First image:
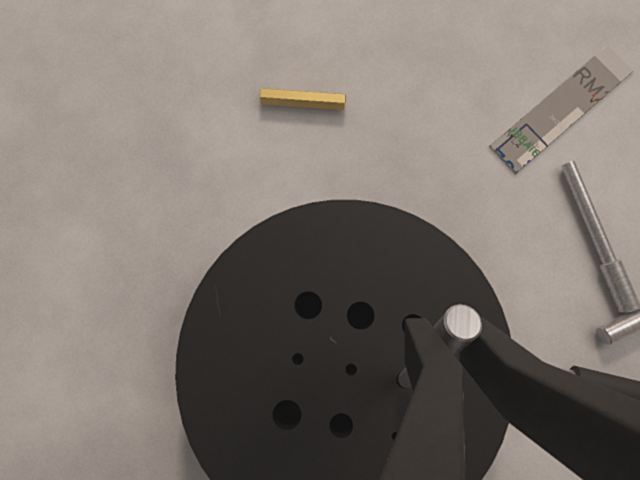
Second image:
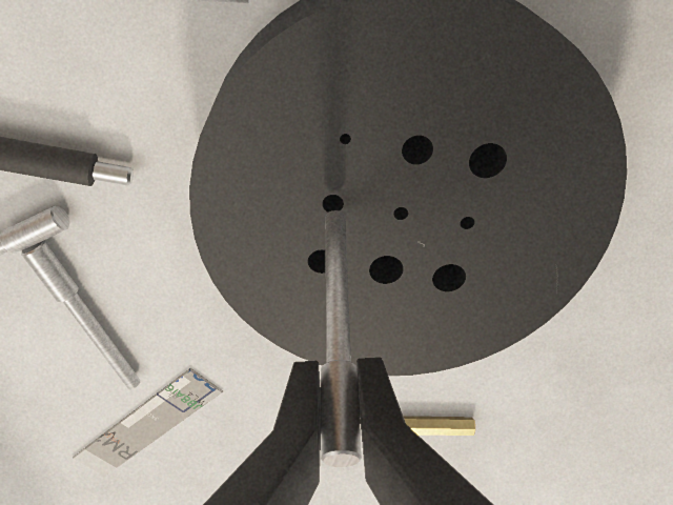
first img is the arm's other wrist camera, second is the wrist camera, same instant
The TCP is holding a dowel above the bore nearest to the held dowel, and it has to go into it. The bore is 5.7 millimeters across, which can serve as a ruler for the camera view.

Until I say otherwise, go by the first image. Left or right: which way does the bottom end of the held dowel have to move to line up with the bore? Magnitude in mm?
0 mm
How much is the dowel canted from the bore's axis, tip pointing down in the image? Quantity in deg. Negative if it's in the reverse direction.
+18
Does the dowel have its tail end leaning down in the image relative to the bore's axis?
no
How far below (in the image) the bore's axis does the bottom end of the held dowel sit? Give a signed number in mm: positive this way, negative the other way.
-1
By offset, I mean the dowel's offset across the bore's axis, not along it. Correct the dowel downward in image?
Yes
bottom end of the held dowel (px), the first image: (406, 379)
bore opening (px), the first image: (404, 380)
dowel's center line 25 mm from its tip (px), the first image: (423, 362)
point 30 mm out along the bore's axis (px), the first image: (425, 395)
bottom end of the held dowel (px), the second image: (335, 217)
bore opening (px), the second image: (332, 204)
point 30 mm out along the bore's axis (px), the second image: (335, 267)
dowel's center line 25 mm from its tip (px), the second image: (337, 297)
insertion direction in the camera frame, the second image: [-0.02, -0.54, 0.84]
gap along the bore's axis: 6 mm
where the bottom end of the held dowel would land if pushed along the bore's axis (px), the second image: (334, 207)
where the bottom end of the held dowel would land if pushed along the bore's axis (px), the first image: (403, 377)
